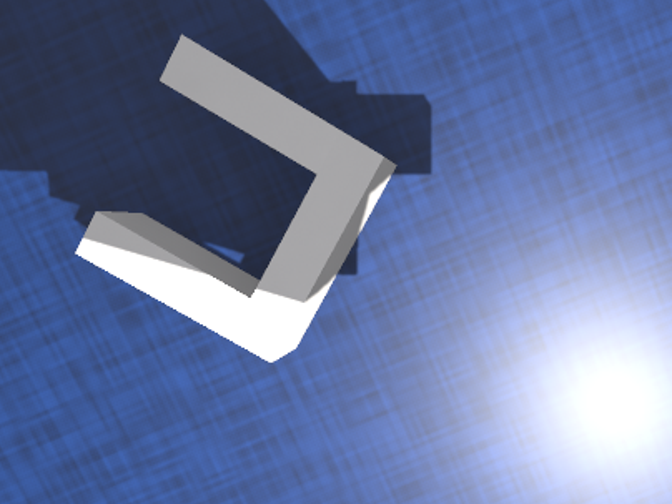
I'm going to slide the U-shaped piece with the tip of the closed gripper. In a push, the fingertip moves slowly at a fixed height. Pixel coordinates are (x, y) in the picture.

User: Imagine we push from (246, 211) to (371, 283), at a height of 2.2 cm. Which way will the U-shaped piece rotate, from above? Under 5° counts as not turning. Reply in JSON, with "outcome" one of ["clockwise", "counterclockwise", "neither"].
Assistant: {"outcome": "neither"}
